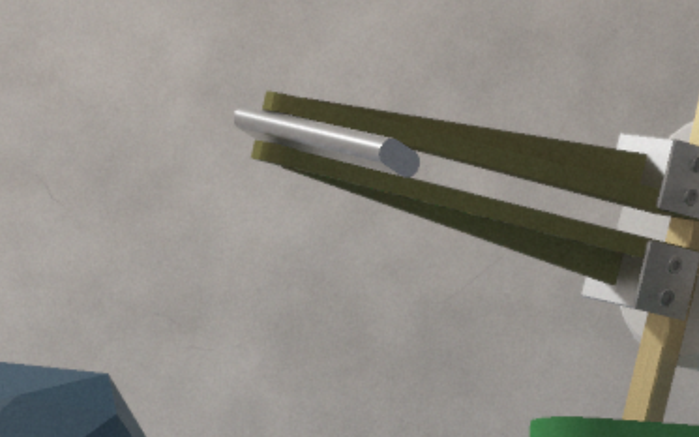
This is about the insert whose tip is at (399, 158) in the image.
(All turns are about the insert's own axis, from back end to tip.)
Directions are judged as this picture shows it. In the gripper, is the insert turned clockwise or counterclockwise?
Clockwise
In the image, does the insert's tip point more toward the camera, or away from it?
Toward
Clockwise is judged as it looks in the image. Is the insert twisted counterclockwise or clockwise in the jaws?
Clockwise
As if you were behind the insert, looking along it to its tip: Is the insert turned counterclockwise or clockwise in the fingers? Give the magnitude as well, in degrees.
15 deg counterclockwise
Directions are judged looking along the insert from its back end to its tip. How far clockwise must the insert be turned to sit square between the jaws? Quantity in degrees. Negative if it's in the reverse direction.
15
